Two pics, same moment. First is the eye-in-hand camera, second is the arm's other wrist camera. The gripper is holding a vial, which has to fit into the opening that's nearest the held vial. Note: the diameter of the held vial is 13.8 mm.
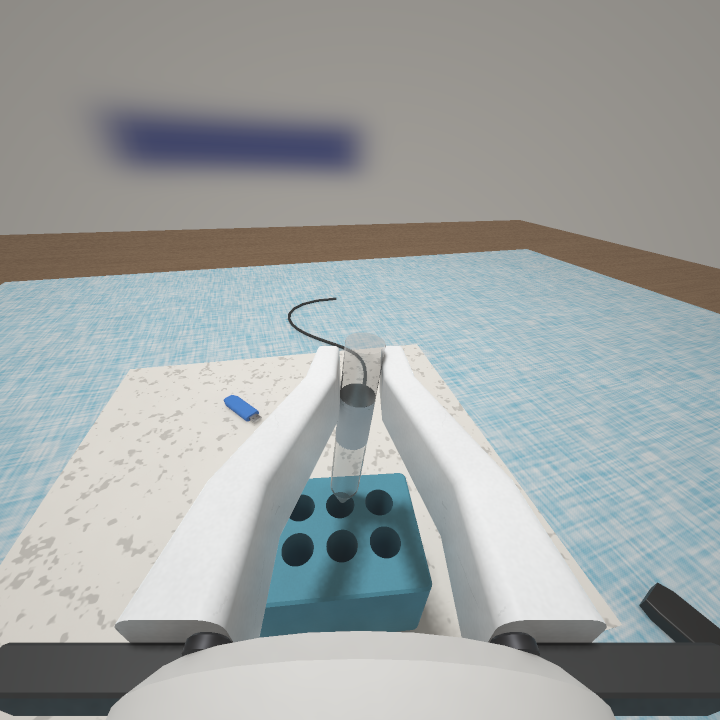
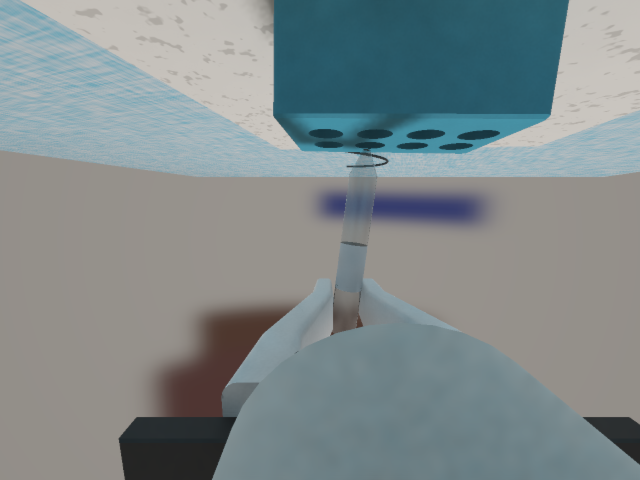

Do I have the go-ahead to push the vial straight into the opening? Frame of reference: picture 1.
Not yet. Tilt the vial's back end 4.6 degrees to the left, pivoting on its tip. Move the vial 1.1 mm to the left and 1.7 mm toward the viewer. Then push it straight in.
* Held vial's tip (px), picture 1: (342, 499)
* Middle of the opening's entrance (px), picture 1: (340, 504)
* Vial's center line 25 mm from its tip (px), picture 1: (346, 468)
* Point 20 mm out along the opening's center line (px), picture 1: (340, 479)
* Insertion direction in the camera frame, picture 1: [-0.03, 0.84, 0.55]
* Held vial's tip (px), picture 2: (366, 149)
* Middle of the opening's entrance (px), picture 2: (369, 145)
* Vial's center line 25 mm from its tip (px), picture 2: (359, 201)
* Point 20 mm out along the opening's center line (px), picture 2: (367, 187)
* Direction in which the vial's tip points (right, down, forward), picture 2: [0.12, -0.99, -0.12]
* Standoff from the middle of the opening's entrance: 1.7 mm
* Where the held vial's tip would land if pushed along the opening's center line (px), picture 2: (366, 146)
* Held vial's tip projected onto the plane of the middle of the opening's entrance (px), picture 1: (342, 501)
